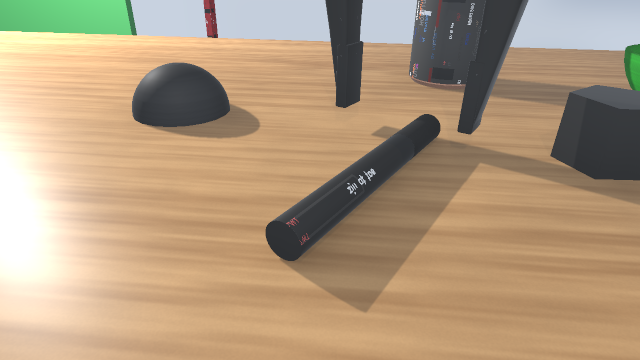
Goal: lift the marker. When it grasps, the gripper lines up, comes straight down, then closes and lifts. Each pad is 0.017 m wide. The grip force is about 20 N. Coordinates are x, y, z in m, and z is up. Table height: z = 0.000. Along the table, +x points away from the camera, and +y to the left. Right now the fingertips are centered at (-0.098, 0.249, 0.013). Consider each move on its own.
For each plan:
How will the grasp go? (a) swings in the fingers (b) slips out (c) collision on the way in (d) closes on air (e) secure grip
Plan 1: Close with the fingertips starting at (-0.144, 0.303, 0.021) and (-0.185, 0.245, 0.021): d
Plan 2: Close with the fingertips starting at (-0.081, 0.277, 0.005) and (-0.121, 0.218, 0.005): e
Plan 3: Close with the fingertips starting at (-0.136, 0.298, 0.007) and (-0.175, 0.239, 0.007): e
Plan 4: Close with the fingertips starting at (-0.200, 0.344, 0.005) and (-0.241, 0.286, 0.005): e
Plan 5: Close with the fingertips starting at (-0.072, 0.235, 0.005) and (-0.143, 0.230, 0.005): b
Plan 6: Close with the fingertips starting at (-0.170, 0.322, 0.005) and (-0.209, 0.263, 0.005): e
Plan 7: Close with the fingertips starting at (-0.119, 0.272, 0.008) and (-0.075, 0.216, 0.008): b
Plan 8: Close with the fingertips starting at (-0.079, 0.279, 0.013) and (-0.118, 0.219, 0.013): b
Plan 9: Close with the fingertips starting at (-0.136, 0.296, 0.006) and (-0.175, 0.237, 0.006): e
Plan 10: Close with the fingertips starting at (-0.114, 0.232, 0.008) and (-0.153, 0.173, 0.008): c
